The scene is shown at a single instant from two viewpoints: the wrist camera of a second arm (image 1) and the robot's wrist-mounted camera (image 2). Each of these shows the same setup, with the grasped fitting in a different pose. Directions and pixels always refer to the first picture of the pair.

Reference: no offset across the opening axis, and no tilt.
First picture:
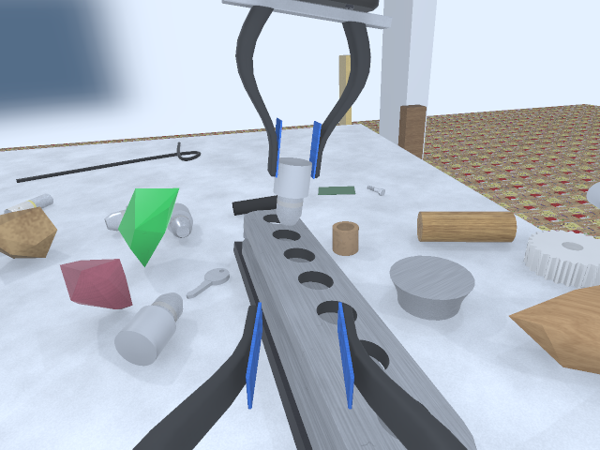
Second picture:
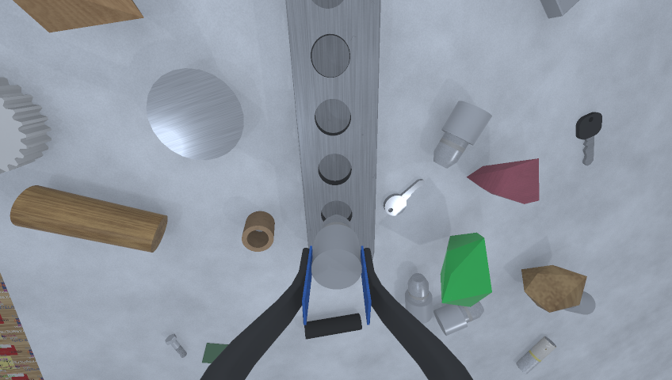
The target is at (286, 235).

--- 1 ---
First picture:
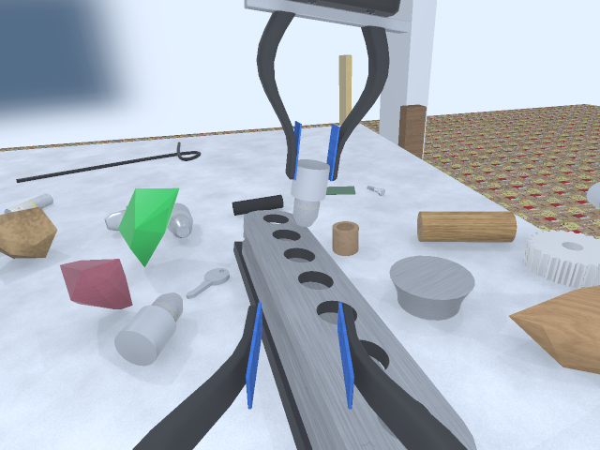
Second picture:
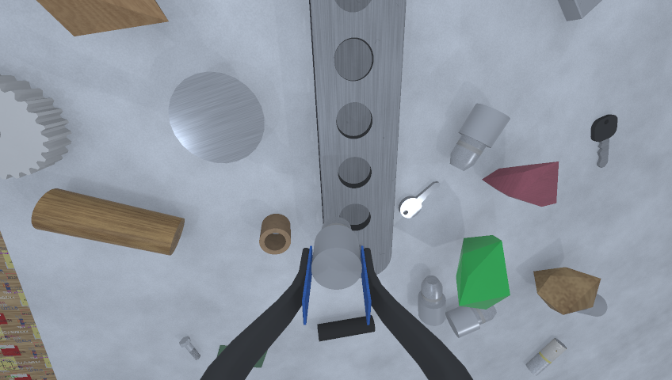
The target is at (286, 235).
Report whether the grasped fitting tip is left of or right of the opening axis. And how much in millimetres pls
right, 11.7 mm
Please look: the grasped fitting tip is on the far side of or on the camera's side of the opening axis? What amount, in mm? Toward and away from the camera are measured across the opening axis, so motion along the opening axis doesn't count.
far side, 3.6 mm
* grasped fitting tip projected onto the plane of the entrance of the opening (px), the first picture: (302, 235)

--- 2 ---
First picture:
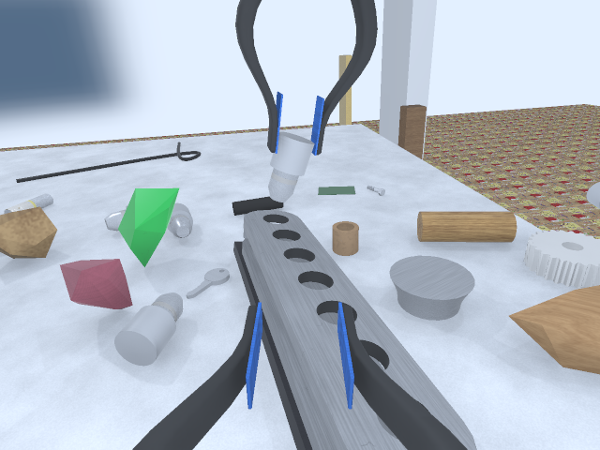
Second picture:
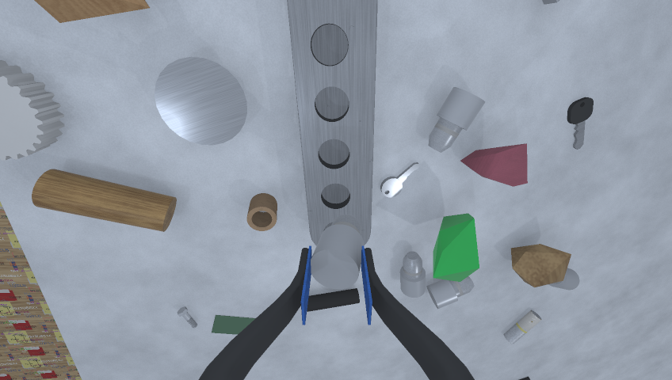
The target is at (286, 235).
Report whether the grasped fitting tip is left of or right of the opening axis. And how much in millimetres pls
left, 8.6 mm
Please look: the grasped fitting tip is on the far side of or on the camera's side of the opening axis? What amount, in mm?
far side, 1.1 mm
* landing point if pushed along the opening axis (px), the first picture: (274, 233)

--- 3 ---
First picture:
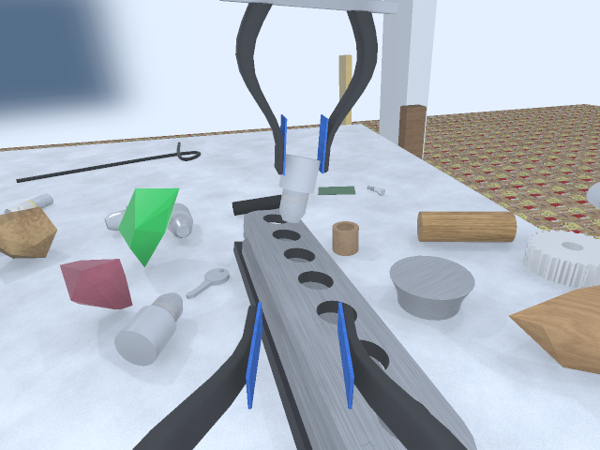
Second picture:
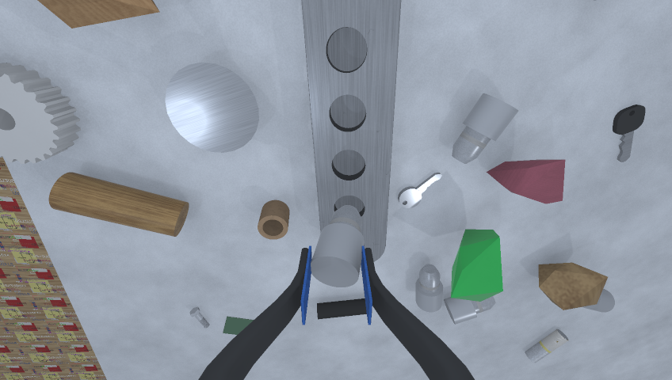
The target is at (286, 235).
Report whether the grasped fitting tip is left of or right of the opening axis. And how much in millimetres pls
right, 1.7 mm
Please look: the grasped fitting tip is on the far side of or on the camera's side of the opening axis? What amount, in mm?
camera's side, 6.6 mm
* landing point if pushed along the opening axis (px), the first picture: (288, 239)
